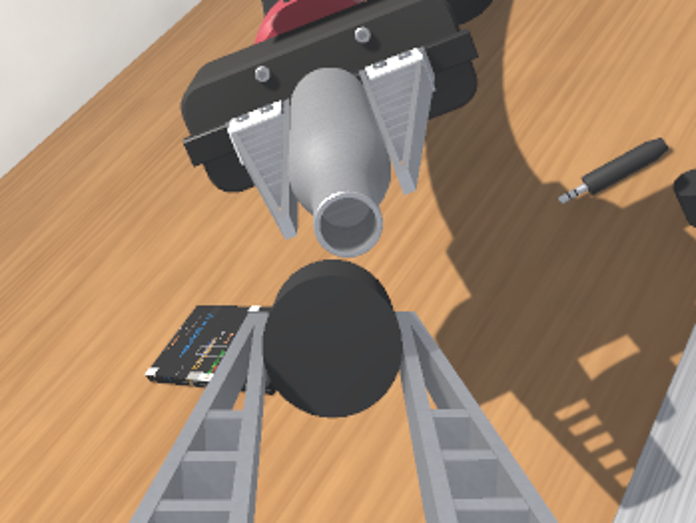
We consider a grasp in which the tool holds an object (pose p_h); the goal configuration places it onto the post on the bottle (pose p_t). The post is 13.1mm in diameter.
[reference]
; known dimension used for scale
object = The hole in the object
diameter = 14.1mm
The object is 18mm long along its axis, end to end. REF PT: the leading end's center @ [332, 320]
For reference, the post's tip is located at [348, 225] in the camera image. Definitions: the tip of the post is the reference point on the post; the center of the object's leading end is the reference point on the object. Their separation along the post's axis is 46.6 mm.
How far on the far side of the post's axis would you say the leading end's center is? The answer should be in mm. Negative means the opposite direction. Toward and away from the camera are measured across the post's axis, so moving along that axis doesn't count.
-2.3
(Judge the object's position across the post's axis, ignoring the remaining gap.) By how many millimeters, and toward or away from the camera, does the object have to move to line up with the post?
2.3 mm away from the camera.
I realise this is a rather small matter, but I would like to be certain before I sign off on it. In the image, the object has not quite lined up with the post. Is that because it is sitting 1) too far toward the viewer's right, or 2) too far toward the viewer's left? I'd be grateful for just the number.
2
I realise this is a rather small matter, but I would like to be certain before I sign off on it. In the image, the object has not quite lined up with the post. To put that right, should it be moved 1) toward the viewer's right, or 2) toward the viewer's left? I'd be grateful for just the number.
1
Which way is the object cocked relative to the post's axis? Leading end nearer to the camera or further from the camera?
Further
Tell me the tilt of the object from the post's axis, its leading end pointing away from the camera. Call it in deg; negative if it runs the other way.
14
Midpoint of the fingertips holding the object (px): [331, 328]
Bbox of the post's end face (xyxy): [313, 191, 383, 258]
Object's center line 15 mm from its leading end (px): [332, 342]
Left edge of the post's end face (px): [313, 229]
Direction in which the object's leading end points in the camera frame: [0.03, 0.04, 1.00]
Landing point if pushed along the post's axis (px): [324, 216]
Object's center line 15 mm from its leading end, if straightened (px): [336, 371]
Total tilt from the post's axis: 14°
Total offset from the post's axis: 4.9 mm
